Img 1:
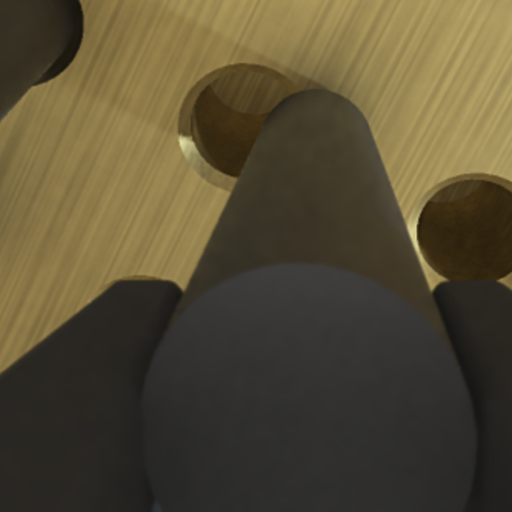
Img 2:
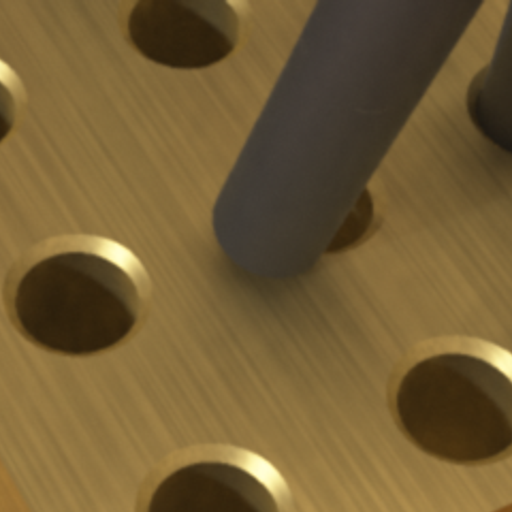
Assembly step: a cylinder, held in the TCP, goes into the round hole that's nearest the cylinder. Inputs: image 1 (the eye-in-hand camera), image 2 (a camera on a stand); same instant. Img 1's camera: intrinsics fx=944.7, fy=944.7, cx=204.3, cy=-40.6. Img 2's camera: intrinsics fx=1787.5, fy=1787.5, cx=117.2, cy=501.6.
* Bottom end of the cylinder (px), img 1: (316, 145)
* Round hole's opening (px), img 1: (245, 129)
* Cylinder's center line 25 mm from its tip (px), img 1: (315, 172)
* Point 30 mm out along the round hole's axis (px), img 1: (235, 201)
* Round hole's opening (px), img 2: (315, 196)
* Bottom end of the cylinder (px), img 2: (269, 226)
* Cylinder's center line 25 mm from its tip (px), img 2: (320, 137)
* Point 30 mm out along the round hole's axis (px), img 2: (342, 69)
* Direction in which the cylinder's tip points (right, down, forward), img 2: [-0.23, 0.39, 0.89]
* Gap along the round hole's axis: 3 mm
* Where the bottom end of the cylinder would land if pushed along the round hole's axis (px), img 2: (267, 238)
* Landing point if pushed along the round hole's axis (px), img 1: (315, 138)
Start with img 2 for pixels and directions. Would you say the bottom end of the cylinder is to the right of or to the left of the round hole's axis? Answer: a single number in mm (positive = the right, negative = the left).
-6
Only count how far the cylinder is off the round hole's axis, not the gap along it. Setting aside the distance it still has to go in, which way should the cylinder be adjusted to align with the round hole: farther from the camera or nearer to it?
Farther
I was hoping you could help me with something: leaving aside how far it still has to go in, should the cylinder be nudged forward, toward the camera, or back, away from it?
back
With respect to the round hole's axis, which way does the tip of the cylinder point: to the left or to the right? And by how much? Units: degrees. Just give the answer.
Left, 12 deg
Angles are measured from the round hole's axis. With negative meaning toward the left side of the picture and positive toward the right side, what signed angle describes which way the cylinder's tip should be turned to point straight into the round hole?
+12°
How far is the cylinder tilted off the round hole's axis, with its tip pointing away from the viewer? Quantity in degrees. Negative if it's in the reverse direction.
3
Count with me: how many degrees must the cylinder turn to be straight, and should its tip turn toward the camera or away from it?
3 degrees, toward the camera.
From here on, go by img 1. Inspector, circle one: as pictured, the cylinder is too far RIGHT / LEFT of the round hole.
Right
